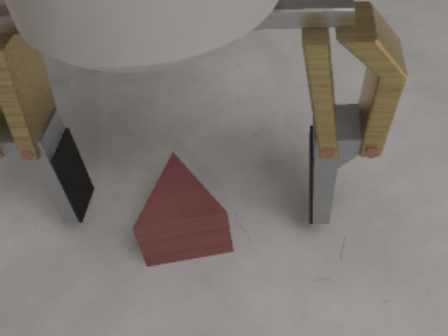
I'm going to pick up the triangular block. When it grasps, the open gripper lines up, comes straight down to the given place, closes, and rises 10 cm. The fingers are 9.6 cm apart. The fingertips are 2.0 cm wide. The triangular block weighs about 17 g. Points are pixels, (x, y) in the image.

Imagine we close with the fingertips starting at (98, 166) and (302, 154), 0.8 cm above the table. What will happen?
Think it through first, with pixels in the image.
Way in: clear.
Between the pads: nothing. They close 0.2 cm to the side of it.
Answer: The fingers miss it, and close on air.
